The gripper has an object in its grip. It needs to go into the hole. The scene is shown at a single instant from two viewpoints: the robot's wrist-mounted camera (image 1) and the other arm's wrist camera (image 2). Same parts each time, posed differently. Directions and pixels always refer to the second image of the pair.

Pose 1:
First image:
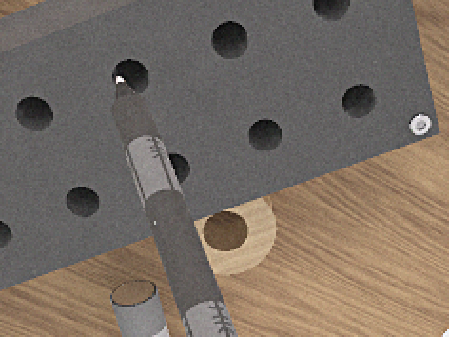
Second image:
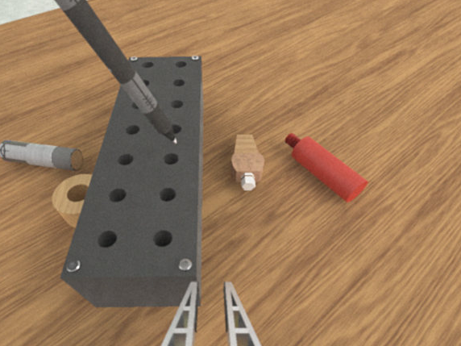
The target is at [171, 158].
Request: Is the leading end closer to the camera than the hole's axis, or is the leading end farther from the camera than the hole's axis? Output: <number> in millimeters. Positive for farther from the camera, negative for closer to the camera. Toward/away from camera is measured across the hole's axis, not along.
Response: 0.0

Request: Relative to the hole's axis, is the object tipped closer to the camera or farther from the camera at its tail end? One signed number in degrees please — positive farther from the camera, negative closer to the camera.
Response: -3

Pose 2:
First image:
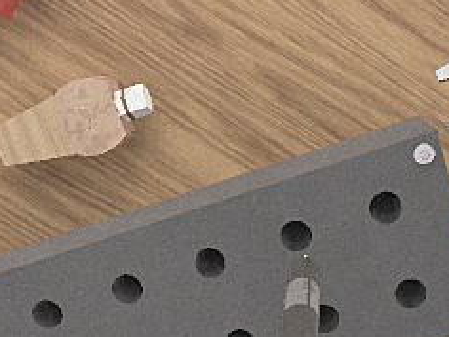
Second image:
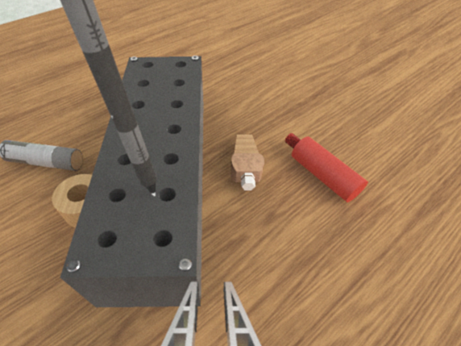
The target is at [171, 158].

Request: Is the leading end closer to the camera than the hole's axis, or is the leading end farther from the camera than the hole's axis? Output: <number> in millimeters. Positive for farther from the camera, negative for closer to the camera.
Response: -26.9

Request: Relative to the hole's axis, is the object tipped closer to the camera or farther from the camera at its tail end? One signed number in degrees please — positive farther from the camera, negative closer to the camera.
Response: 2

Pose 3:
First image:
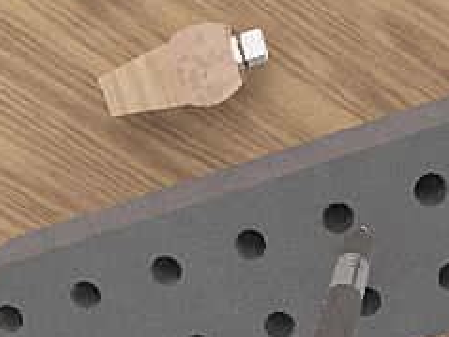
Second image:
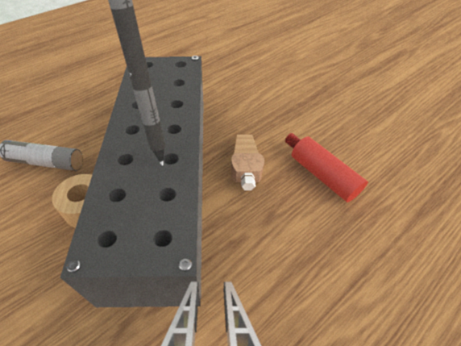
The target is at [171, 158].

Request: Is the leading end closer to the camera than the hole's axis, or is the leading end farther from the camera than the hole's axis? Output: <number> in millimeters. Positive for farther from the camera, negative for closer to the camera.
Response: -5.1

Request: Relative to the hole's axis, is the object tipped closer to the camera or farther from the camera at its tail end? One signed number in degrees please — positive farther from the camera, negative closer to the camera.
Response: 9

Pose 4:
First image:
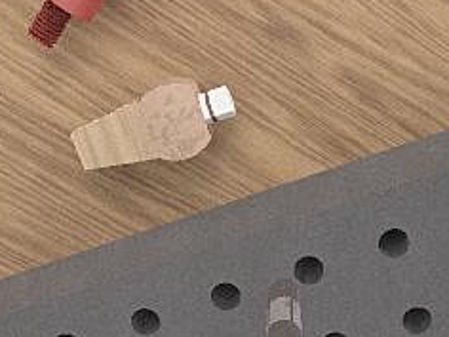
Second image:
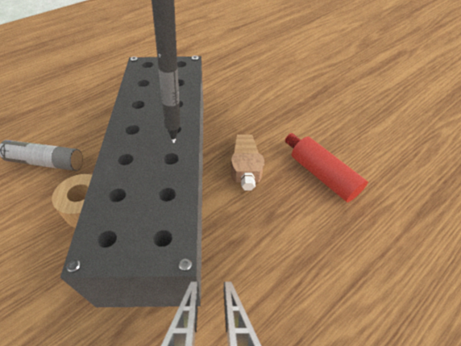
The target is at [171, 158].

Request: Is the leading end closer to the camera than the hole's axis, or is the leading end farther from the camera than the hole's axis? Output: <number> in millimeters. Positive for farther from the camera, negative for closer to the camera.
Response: 7.4

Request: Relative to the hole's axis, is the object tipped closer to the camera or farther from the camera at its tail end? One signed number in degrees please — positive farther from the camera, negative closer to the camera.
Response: -2

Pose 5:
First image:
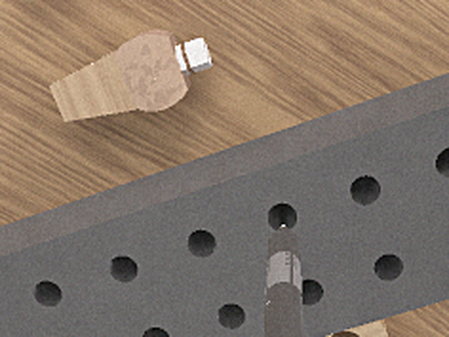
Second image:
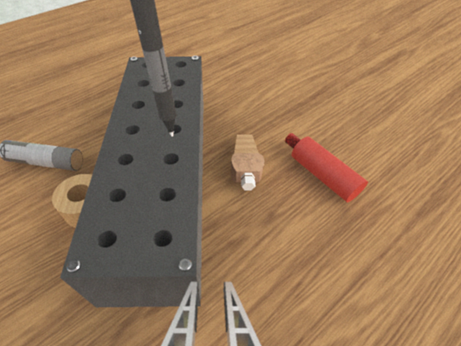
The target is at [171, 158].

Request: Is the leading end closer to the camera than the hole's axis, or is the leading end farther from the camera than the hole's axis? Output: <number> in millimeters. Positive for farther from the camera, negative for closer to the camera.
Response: -2.3

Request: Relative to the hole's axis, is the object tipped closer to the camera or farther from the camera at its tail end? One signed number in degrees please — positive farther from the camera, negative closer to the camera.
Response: 2
